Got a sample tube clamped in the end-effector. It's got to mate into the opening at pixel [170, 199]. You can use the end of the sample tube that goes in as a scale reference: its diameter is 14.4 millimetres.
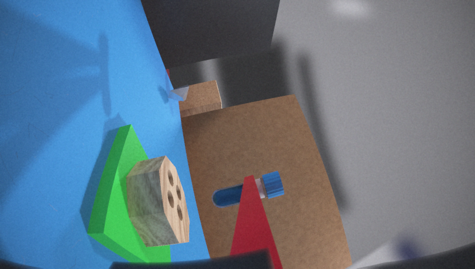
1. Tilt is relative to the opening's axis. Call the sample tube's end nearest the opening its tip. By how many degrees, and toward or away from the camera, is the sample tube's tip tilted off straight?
10.3 degrees, away from the camera.
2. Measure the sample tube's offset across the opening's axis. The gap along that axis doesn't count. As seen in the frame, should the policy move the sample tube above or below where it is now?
Above
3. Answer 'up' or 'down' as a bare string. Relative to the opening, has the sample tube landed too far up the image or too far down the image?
down
